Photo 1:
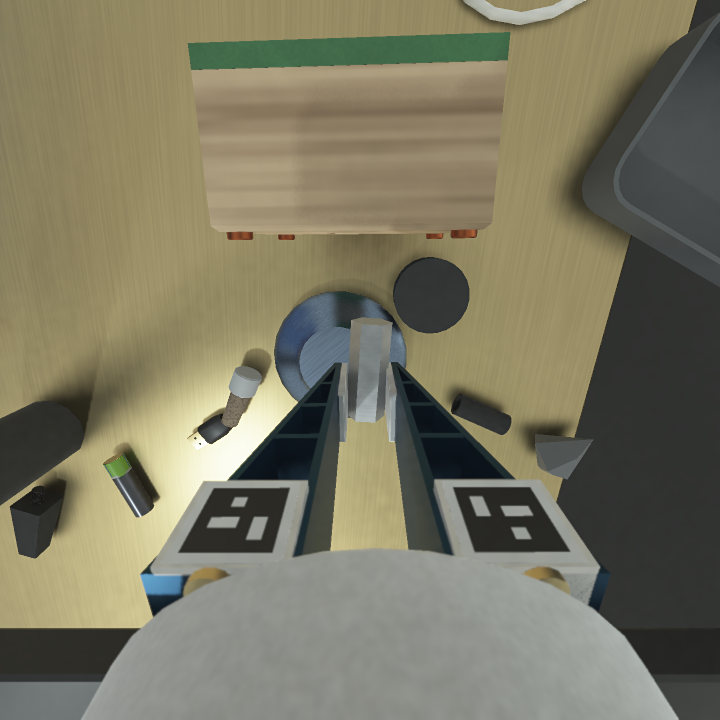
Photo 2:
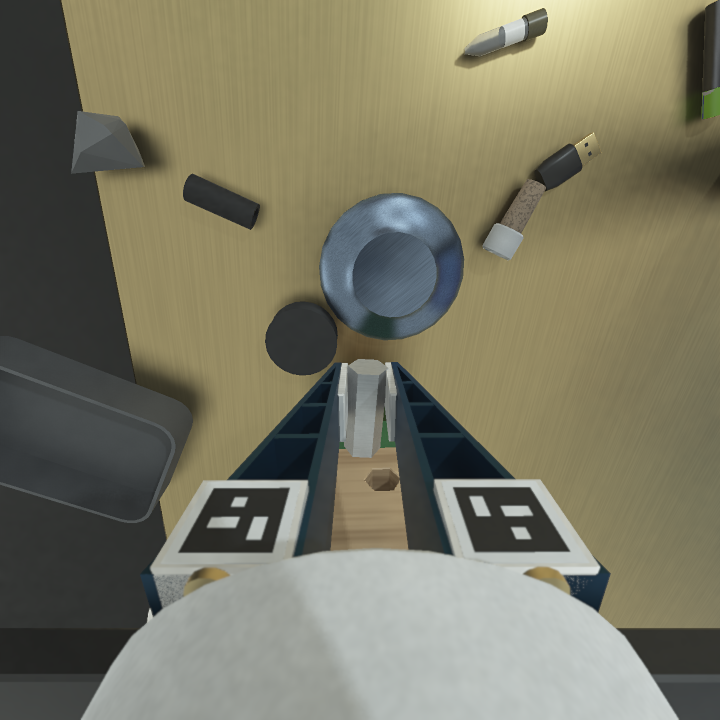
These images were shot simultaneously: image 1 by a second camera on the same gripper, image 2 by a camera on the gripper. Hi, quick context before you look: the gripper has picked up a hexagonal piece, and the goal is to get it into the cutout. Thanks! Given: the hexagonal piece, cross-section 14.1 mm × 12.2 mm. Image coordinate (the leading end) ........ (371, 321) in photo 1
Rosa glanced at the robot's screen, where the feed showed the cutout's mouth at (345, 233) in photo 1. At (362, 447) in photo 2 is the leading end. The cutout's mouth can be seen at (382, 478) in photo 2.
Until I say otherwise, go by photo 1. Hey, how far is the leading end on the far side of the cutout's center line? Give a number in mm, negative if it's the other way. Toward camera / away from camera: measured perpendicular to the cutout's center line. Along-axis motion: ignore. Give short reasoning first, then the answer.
Photo 1: leading end at (371, 321), cutout at (345, 233)
Photo 2: leading end at (362, 447), cutout at (382, 478)
Let g be the gap along the axis, d the offset away from photo 1's camera, and s the offset to the right in photo 1
s ≈ 9.0 mm
In photo 1 it looks 28.5 mm out along the axis: 1.0 g + 0.02 d = 28.5
In photo 2 it looks 11.5 mm out along the axis: 0.75 g + 0.66 d - 0.03 s = 11.5
Solving: g = 28.8 mm, d = -14.9 mm
=> -14.9
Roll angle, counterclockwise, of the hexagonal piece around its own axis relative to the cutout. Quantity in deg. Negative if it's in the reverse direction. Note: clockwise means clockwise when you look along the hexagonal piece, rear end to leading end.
-2
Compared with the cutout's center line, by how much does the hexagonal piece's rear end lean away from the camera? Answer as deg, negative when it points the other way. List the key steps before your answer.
If it were straight, the hexagonal piece would be seen about 102° from end-on
It's seen about 101° from end-on
Its rear end leans 102 - 101 = 1° towards the camera, so its leading end points away from the camera
=> -1
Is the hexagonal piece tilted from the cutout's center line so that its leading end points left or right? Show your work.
Leading end at (371, 321)
30 mm back along its center line: (366, 402)
If it were straight, that would be at (371, 401)
The difference has a component of 5.6 px left
At about 2.73 px/mm, that's 5.6 / 2.73 = 2.1 mm
Its rear end leans asin(2.1 / 30) = 4° that way, so its leading end points right
=> Right
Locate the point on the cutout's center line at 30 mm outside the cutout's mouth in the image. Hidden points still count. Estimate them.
(346, 316)
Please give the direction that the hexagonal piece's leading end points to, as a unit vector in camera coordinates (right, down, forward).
[0.06, -0.96, -0.29]
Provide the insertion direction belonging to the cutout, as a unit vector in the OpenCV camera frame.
[-0.01, -0.95, -0.31]
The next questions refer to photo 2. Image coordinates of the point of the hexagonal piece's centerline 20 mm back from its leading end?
(365, 403)
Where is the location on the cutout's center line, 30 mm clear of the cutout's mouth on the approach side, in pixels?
(383, 423)
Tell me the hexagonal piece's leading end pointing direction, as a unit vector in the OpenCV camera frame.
[-0.06, 0.91, 0.42]
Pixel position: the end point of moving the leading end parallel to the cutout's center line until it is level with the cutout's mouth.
(362, 503)
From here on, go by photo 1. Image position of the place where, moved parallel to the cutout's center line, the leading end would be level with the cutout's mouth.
(371, 232)
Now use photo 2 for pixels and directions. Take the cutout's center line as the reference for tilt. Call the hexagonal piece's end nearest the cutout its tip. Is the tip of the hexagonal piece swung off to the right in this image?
No.
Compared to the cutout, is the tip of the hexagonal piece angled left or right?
Left.
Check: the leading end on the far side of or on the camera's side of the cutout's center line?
Camera's side
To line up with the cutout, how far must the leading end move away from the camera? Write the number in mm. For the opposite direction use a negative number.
+14.9
